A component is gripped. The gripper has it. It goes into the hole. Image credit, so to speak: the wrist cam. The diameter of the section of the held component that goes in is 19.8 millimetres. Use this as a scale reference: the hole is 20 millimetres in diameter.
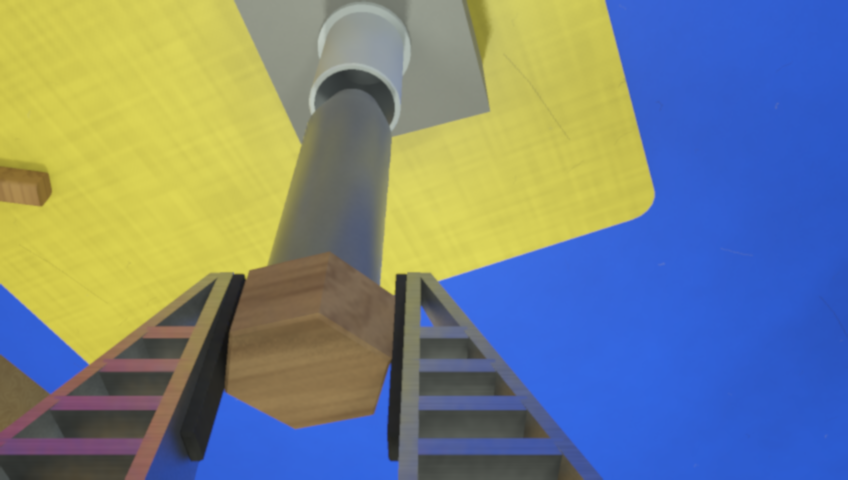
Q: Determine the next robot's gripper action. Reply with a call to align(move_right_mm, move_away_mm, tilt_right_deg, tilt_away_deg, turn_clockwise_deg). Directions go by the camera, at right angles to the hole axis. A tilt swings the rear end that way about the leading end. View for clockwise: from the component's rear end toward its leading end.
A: align(0.0, -0.1, 0, 0, 0)
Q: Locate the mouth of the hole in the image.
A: (354, 107)
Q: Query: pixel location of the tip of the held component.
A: (353, 113)
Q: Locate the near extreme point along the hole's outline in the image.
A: (361, 70)
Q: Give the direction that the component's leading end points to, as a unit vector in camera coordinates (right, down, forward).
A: [0.00, -0.62, 0.78]
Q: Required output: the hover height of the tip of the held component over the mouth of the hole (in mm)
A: 3
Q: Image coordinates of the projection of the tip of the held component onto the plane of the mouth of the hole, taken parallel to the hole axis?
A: (354, 107)
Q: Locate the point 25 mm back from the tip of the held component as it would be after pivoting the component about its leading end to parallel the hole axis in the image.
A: (344, 168)
